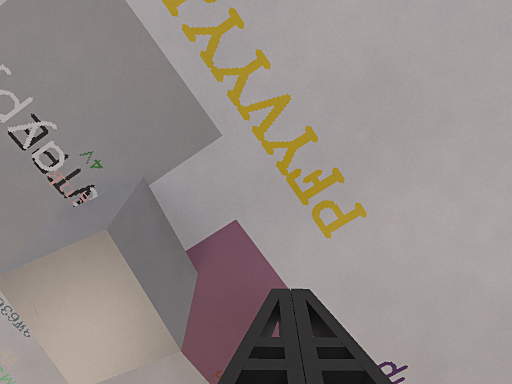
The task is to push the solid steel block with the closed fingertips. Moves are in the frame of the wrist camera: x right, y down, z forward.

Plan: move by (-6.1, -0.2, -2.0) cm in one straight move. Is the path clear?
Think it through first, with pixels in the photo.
Path of the gripper's tip: (290, 298) to (9, 309)
Height above the table: 1.9 cm to 3.7 cm
After 2.1 cm, a finger hits the solid steel block at (172, 338).
Answer: No.

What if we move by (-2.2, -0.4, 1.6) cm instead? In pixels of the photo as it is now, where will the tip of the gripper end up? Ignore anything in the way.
(210, 272)

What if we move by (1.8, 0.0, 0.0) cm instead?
(360, 298)

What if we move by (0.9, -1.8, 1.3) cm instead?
(320, 224)
